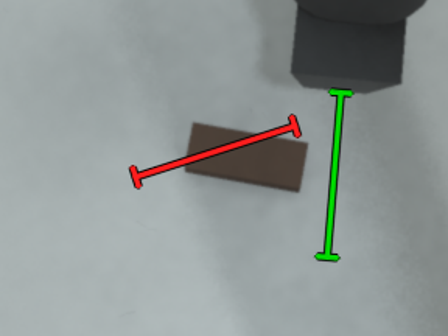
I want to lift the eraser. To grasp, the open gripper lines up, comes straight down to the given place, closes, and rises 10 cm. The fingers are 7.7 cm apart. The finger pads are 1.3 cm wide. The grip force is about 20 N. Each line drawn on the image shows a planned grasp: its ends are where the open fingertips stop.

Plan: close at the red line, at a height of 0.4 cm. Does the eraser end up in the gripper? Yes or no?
Yes
